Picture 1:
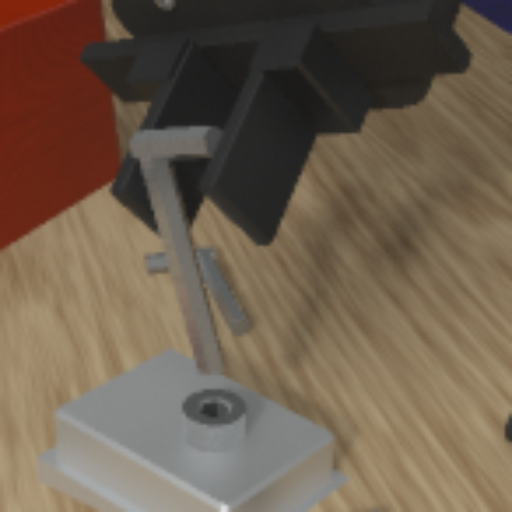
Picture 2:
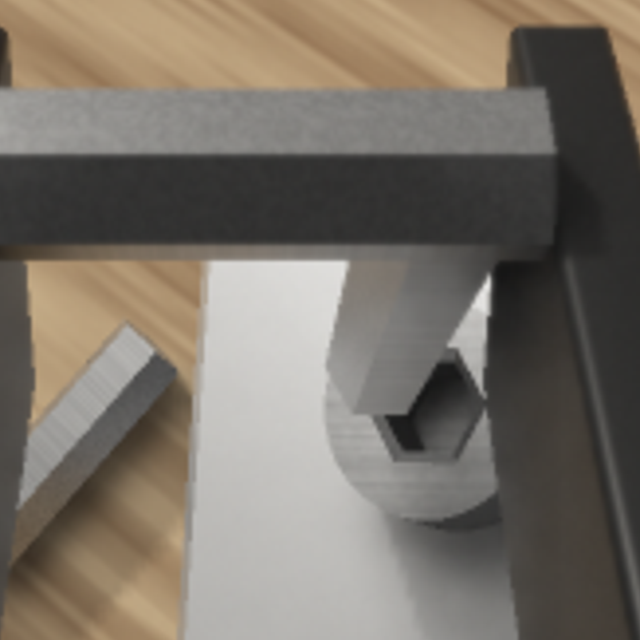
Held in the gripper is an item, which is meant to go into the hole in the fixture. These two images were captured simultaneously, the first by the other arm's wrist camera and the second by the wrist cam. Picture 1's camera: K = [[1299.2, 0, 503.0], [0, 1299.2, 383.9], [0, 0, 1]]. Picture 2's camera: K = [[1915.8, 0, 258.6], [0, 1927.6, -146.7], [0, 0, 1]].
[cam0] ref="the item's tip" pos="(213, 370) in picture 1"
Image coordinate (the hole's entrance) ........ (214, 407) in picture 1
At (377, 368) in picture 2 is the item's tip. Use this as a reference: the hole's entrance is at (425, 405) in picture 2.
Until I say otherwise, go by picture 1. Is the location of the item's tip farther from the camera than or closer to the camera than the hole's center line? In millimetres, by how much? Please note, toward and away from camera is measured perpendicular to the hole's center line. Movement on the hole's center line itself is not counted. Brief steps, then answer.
Picture 1: tip at (213, 370), hole at (214, 407)
Picture 2: tip at (377, 368), hole at (425, 405)
Let g be the gap along the axis, d the offset away from picture 1's camera, and s the offset to the right in picture 1
s ≈ -0.5 mm
In picture 1 it looks 9.0 mm out along the axis: 0.81 g + 0.58 d = 9.0
In picture 2 it looks 4.0 mm out along the axis: 0.32 g - 0.88 d + 0.36 s = 4.0
Solving: g = 11.5 mm, d = -0.6 mm
Final answer: closer, 0.6 mm

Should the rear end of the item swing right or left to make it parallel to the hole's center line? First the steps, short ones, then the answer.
Tip at (213, 370)
50 mm back along its center line: (159, 173)
If it were straight, that would be at (216, 186)
The difference has a component of 58.5 px left
At about 4.5 px/mm, that's 58.5 / 4.5 = 13.0 mm
Its rear end leans asin(13.0 / 50) = 15° that way, so its tip points right
Final answer: right

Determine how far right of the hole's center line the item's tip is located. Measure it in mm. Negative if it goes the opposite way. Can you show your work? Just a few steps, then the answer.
Tip at (213, 370), hole at (214, 407)
Gap along the axis ≈ 11.5 mm
Pushed straight in, it lands at (212, 408)
Its miss has a component of 2.2 px left
Scale that way ≈ 4.07 px/mm
Offset = 2.2 / 4.07 = 0.5 mm
Final answer: -0.5

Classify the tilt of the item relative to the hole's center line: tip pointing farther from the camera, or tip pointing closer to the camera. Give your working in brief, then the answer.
If it were straight, the item would be seen about 56° from end-on
It's seen about 72° from end-on
Its rear end leans 72 - 56 = 16° farther from the camera, so its tip points closer to the camera
Final answer: closer

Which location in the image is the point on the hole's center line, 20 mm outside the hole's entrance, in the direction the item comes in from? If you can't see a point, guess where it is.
(215, 340)

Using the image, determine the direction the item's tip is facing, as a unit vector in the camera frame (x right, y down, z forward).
[0.17, 0.92, 0.37]

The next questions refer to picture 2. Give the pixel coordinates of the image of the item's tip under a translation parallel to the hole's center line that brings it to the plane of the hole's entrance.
(425, 393)

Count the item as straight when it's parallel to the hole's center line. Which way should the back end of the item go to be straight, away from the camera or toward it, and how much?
Away from the camera, 20 degrees.
